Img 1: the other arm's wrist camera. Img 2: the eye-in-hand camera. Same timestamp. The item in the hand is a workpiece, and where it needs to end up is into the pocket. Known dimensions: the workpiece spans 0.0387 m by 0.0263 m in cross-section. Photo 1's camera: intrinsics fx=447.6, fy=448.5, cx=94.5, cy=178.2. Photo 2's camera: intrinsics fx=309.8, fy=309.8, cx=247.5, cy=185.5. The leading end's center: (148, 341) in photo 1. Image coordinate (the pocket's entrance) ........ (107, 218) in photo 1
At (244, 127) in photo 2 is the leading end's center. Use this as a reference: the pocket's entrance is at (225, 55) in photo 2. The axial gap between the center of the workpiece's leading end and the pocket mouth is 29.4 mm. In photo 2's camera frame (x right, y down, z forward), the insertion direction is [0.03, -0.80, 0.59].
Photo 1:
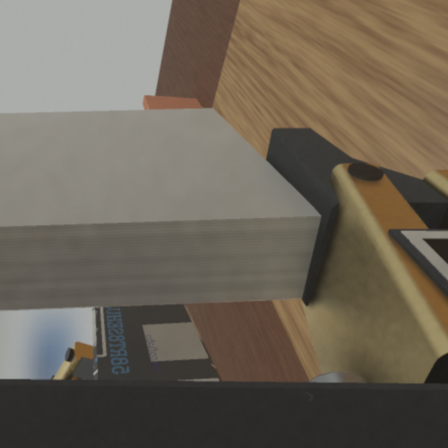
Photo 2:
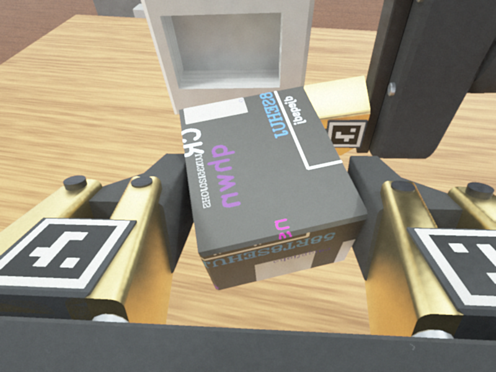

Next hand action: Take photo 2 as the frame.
Tilt the workpiece's tail end 14° to the left, pivoting on its leading end. Move the workpiece 9.1 mm to the left and 7.7 mm toward the viewer. Then slide it straight in.
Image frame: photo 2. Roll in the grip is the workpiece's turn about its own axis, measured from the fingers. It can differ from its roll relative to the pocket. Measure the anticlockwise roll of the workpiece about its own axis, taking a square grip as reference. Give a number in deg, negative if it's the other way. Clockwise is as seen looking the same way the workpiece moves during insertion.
1
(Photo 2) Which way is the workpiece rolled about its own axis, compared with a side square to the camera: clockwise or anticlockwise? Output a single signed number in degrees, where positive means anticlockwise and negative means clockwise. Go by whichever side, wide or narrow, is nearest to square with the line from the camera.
-8
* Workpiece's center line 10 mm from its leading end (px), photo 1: (149, 378)
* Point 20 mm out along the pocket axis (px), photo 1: (107, 289)
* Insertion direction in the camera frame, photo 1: [-0.01, -0.91, -0.42]
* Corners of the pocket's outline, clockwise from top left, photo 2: (159, 16), (283, 12), (279, 87), (178, 89)
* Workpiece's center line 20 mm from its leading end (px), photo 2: (257, 172)
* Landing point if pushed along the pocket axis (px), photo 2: (247, 75)
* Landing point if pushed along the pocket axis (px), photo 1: (153, 235)
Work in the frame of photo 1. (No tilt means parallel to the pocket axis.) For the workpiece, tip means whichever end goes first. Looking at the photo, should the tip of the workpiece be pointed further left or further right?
It should be pointed further right.
